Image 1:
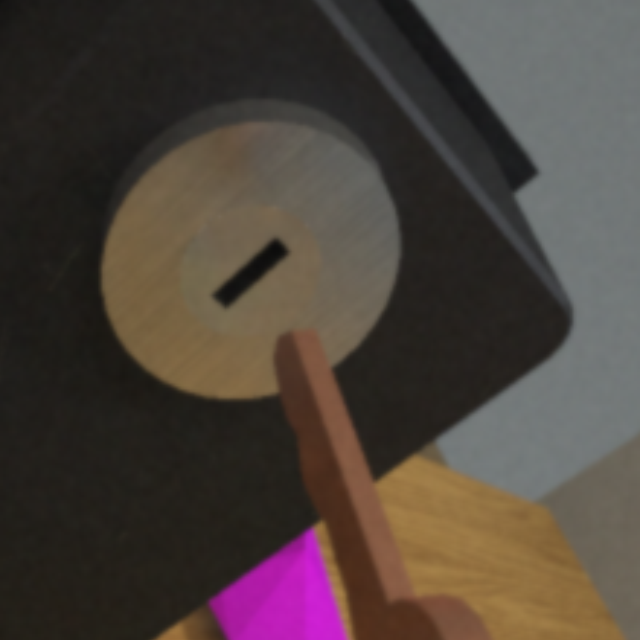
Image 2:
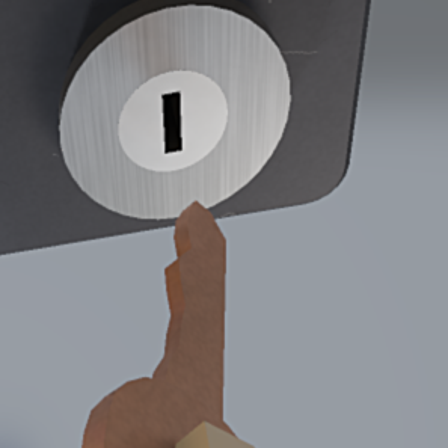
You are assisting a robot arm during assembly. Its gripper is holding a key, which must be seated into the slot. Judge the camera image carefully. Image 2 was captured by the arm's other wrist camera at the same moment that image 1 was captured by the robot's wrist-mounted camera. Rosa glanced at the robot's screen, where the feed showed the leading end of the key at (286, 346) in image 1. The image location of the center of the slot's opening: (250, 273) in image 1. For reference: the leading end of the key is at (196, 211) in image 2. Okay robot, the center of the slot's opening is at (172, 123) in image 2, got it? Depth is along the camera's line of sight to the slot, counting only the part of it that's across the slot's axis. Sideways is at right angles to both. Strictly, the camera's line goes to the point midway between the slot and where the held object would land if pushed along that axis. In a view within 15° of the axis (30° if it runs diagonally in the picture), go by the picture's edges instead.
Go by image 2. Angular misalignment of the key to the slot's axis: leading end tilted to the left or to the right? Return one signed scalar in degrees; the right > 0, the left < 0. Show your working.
Leading end at (196, 211)
30 mm back along its center line: (187, 381)
If it were straight, that would be at (233, 378)
The difference has a component of 46.2 px to the left
At about 9.87 px/mm, that's 46.2 / 9.87 = 4.7 mm
Its back end leans asin(4.7 / 30) = 9° that way, so its leading end points to the right
Answer: 9

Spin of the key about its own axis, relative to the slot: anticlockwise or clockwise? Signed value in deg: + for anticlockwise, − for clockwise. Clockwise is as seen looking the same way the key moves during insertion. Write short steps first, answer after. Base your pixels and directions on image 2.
Across its leading end, its midline runs from (189, 205) to (203, 217)
Matched to the slot, that would run from (196, 202) to (196, 219)
So it's rolled about 42° anticlockwise
Answer: 42

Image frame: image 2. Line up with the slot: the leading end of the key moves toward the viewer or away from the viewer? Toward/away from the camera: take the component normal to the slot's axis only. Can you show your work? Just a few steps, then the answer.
Image 2: leading end at (196, 211), slot at (172, 123)
Image 1: leading end at (286, 346), slot at (250, 273)
Let g be the gap along the axis, d the offset away from image 2's camera, and s the offset to the right in image 2
s ≈ 0.6 mm
In image 2 it looks 11.1 mm out along the axis: 0.51 g + 0.86 d = 11.1
In image 1 it looks 7.1 mm out along the axis: 0.52 g - 0.53 d - 0.67 s = 7.1
Solving: g = 17.2 mm, d = 2.7 mm
Answer: Toward
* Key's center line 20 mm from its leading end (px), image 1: (342, 505)
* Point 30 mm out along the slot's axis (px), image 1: (290, 457)
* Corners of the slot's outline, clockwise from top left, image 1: (210, 295), (275, 236), (291, 251), (226, 309)
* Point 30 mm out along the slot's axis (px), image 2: (201, 258)
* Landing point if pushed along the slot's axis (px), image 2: (180, 139)
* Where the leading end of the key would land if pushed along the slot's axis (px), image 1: (263, 250)

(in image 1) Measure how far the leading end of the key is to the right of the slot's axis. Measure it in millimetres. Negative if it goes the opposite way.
1.9

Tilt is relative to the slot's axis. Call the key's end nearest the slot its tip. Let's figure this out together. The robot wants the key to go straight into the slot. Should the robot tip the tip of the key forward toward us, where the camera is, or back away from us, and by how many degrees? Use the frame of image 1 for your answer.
Back away from us, 8 degrees.

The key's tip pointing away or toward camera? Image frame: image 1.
toward
